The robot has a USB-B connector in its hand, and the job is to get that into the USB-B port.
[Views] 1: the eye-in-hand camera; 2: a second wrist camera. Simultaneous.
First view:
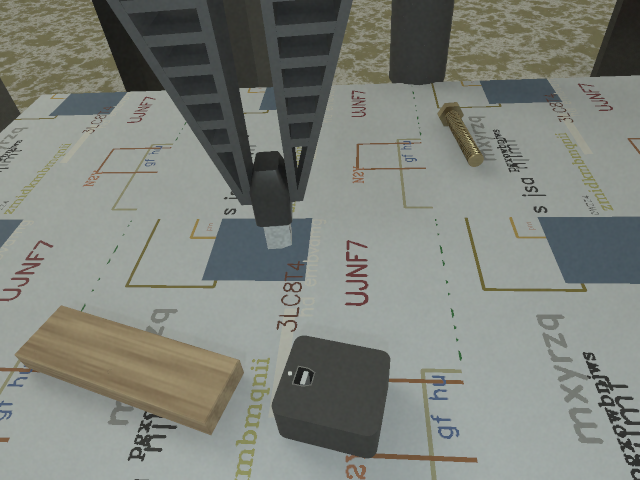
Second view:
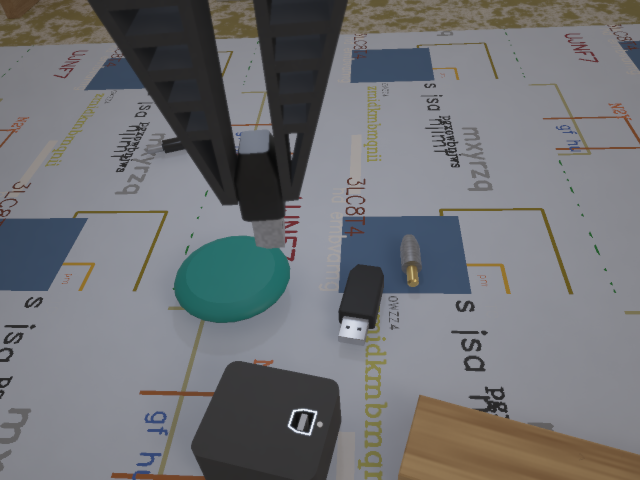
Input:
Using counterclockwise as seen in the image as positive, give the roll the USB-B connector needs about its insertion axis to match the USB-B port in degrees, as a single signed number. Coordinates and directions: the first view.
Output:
-17
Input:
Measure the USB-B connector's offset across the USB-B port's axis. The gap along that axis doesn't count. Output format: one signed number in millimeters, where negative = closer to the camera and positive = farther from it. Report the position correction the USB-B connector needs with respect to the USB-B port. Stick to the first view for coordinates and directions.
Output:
2.7
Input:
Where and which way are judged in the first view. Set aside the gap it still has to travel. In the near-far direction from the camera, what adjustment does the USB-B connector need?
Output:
Move it farther from the camera.
